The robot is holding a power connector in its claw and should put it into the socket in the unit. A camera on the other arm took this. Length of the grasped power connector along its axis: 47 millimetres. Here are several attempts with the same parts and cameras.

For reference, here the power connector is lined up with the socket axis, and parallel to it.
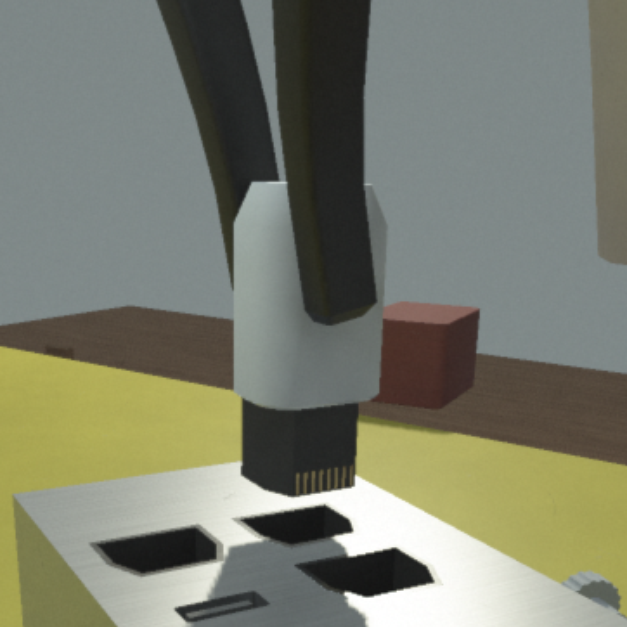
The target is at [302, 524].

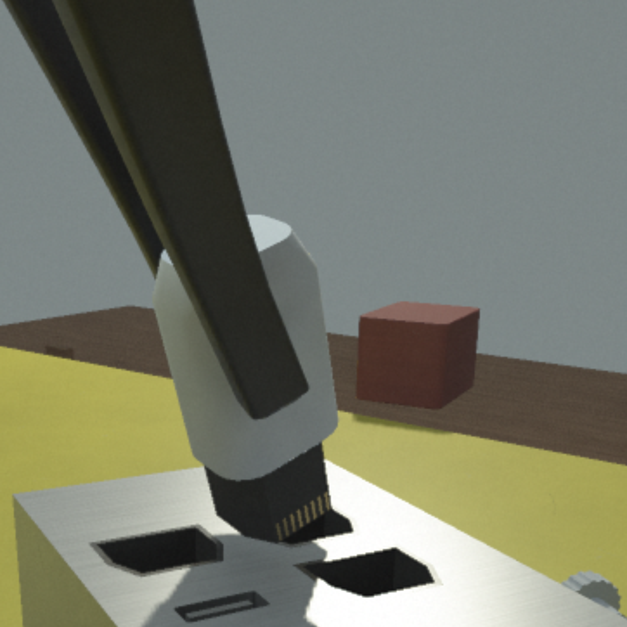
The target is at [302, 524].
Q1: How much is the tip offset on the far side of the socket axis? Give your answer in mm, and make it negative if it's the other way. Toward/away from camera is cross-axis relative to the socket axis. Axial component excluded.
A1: -2.5
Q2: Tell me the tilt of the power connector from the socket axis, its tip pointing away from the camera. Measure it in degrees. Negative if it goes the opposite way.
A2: 19
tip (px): [279, 509]

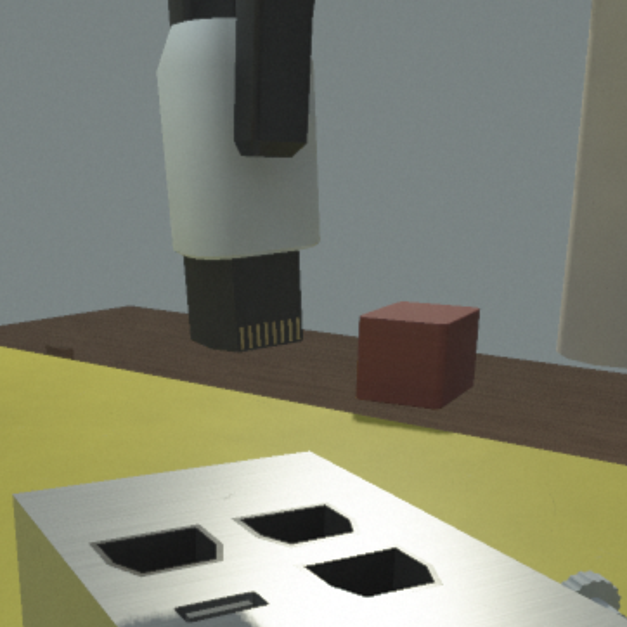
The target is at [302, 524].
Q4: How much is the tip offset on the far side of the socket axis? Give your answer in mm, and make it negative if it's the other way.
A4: 6.3
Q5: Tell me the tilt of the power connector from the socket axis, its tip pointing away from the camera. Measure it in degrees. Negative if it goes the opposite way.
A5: 3
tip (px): [252, 340]

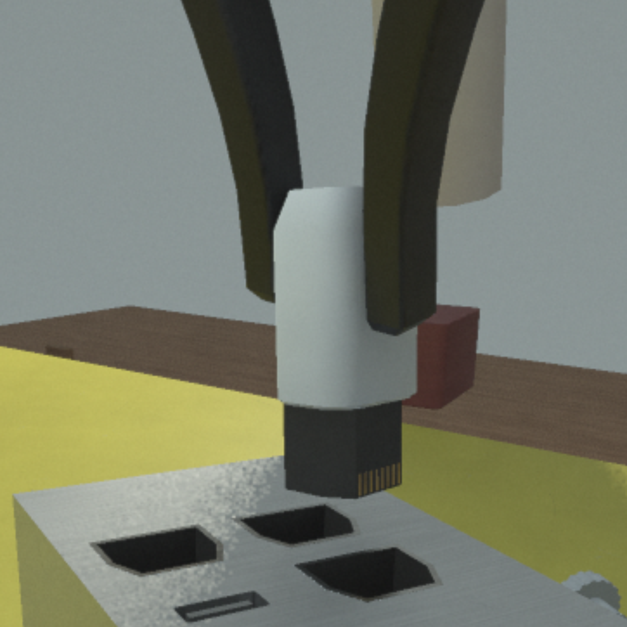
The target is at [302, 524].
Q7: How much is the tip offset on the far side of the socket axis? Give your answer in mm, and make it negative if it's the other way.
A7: 0.6
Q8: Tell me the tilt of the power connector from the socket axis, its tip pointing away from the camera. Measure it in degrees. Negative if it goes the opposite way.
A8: -5
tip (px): [348, 486]

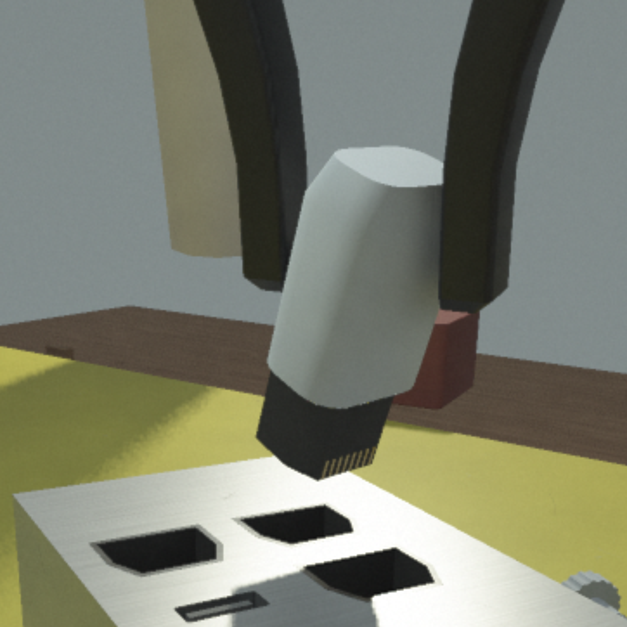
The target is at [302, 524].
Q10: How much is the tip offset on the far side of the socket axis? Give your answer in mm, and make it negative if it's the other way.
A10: -1.5
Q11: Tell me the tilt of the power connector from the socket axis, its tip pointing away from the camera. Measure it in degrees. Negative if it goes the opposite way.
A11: 18
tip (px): [319, 450]
